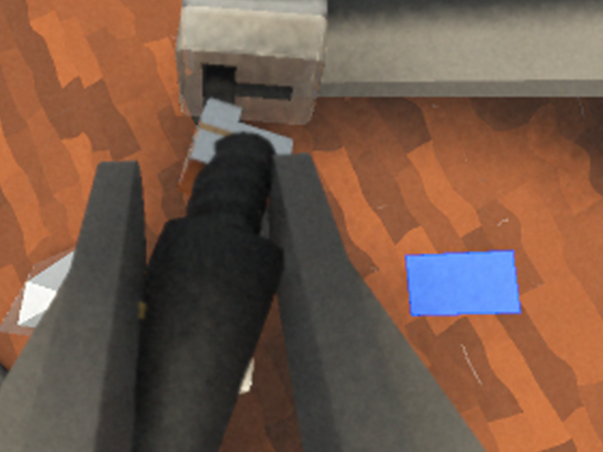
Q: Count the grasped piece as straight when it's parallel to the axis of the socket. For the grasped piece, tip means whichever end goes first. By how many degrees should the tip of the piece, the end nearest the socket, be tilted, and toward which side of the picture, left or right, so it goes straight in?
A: 9° to the left

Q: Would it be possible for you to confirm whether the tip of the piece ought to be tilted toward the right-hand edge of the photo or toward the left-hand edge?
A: It ought to be tilted toward the left-hand edge.

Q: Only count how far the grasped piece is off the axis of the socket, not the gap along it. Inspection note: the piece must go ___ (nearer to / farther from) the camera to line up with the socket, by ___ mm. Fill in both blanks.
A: Farther from, 4.6 mm

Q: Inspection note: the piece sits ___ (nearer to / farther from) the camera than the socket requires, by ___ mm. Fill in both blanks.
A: Nearer to, 4.6 mm

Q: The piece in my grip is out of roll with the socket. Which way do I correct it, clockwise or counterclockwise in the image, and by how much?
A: Counterclockwise, by 11°.

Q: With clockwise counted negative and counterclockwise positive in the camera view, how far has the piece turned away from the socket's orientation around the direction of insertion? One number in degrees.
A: -11°
